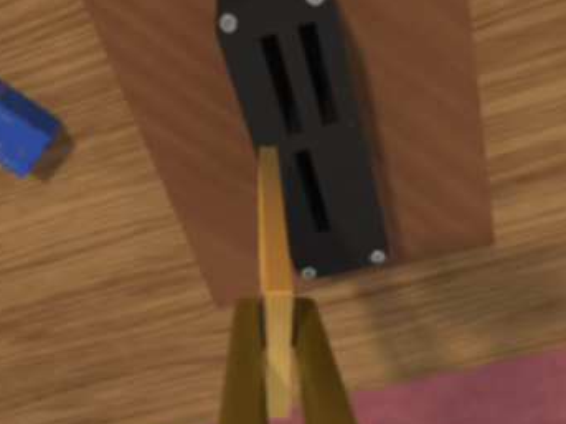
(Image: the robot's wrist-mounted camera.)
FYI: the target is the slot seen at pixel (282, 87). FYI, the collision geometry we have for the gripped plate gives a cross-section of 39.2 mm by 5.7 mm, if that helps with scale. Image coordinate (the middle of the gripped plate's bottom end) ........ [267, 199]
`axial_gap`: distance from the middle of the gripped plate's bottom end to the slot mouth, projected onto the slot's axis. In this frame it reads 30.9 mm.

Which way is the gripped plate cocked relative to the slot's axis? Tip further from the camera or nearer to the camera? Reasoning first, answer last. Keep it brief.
If it were straight, the gripped plate would be seen about 34° from end-on
It's seen about 28° from end-on
Its back end leans 34 - 28 = 6° nearer to the camera, so its tip points further from the camera
So: further
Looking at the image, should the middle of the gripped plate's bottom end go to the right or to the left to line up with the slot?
right
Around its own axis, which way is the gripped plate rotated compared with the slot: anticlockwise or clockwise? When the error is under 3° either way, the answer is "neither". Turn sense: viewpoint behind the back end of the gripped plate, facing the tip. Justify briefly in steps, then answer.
Across its tip, its midline runs from [258, 199] to [275, 199]
Matched to the slot, that would run from [259, 201] to [275, 197]
So it's rolled about 16° clockwise
So: clockwise
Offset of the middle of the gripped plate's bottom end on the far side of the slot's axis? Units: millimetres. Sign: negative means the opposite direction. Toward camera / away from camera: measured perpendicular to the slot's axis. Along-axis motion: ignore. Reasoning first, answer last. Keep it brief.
Tip at [267, 199], slot at [282, 87]
Gap along the axis ≈ 30.9 mm
Pushed straight in, it lands at [263, 153]
Its miss has a component of 63.9 px further from the camera
Scale that way ≈ 2.46 px/mm
Offset = 63.9 / 2.46 = 26.0 mm
So: 26.0
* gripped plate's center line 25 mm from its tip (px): [270, 237]
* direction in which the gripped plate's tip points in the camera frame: [0.02, -0.51, 0.86]
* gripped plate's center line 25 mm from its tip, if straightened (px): [270, 243]
